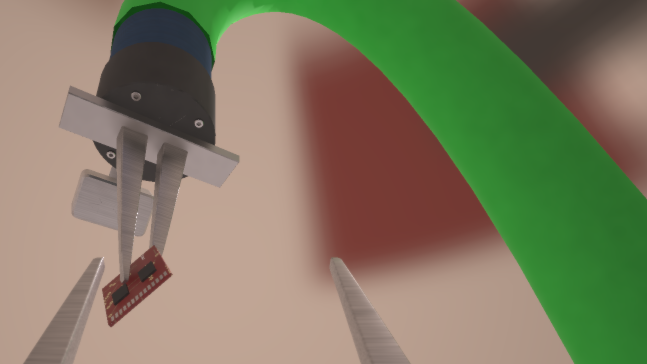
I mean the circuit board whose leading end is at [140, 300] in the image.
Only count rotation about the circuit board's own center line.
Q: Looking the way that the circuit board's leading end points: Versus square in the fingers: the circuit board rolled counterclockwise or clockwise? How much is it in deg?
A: counterclockwise, 31°
